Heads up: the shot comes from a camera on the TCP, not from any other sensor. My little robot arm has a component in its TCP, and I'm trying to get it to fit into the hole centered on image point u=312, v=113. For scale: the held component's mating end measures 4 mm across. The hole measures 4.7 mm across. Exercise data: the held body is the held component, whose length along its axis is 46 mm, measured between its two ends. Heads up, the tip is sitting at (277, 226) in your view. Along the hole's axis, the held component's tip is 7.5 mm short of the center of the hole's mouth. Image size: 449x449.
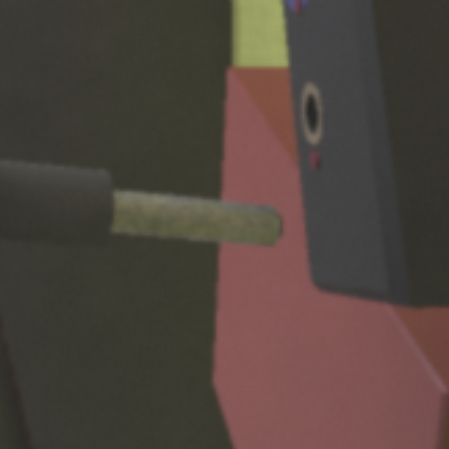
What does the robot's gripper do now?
Tilt the component's tail end 7° down in the image and 8° away from the camera, pivoting on its tip. Shift the component 1.17 cm up in the image and 0.90 cm away from the camera. Then push it straight in.
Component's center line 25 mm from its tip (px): (34, 203)
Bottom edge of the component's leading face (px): (276, 241)
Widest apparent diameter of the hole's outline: 42 px
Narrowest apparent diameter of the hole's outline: 13 px
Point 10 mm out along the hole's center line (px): (224, 115)
